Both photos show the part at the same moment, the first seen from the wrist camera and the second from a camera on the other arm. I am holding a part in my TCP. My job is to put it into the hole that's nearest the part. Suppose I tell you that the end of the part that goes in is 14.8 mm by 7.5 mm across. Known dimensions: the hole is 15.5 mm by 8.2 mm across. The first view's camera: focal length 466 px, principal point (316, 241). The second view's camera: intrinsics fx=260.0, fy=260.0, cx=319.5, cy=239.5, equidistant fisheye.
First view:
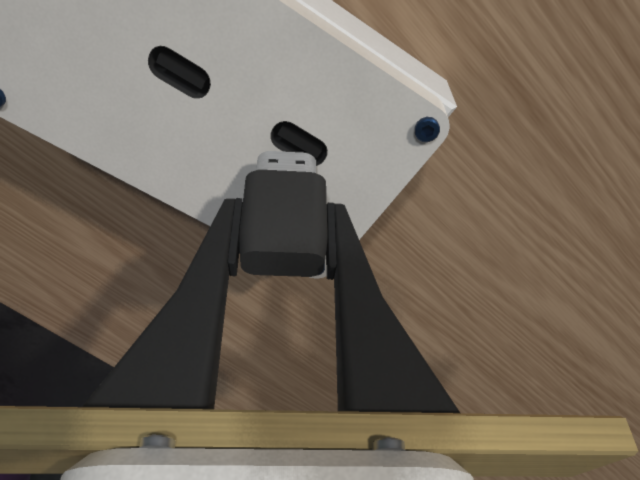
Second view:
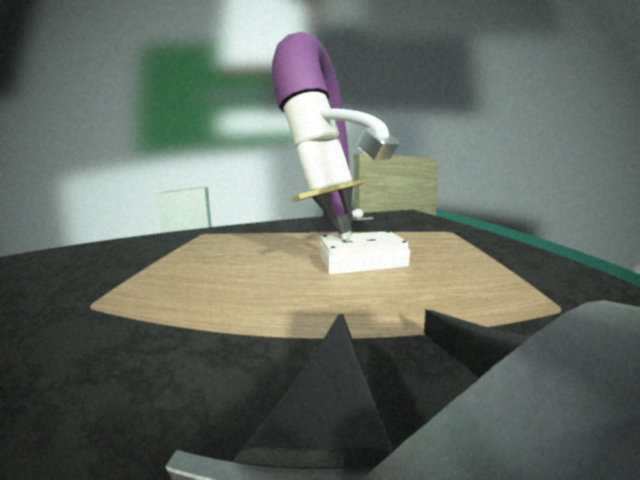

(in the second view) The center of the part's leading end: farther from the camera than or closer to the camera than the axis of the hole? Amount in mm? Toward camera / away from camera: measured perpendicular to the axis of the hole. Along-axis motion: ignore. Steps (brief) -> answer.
The second view: leading end at (347, 237), hole at (347, 241)
The first view: leading end at (286, 162), hole at (299, 144)
Let g be the gap along the axis, d the offset away from the second view's camera, and s the offset to the right in the second view
s ≈ -0.4 mm
In the second view it looks 5.0 mm out along the axis: 0.96 g + 0.28 d = 5.0
In the first view it looks 5.1 mm out along the axis: 0.44 g + 0.78 d - 0.45 s = 5.1
Solving: g = 4.0 mm, d = 4.0 mm
So: 4.0 mm farther
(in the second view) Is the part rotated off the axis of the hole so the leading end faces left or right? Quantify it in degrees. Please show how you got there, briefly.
Leading end at (347, 237)
30 mm back along its center line: (340, 216)
If it were straight, that would be at (347, 215)
The difference has a component of 6.6 px left
At about 0.77 px/mm, that's 6.6 / 0.77 = 8.6 mm
Its back end leans asin(8.6 / 30) = 17° that way, so its leading end points right
So: 17° right
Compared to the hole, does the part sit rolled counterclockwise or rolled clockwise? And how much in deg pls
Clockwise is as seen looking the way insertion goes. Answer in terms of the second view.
26° counterclockwise
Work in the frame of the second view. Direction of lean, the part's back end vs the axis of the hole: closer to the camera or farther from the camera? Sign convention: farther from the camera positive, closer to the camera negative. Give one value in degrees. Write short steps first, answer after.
If it were straight, the part would be seen about 74° from end-on
It's seen about 83° from end-on
Its back end leans 83 - 74 = 9° farther from the camera, so its leading end points closer to the camera
So: 9
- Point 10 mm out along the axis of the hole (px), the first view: (293, 162)
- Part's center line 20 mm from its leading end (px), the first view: (284, 224)
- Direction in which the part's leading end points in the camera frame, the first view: [-0.01, -0.81, 0.59]
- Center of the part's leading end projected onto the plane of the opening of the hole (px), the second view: (347, 240)
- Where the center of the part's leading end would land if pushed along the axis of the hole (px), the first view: (289, 155)
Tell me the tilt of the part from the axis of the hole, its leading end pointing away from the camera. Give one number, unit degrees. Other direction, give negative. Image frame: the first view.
-15
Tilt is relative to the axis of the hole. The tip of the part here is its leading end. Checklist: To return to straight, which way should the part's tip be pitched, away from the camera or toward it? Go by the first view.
The tip should be pitched 15° away from the camera.
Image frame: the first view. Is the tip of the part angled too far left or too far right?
Too far left
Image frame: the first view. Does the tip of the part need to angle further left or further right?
Further right
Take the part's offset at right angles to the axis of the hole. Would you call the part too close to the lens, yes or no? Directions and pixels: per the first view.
No
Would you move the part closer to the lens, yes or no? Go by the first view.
Yes
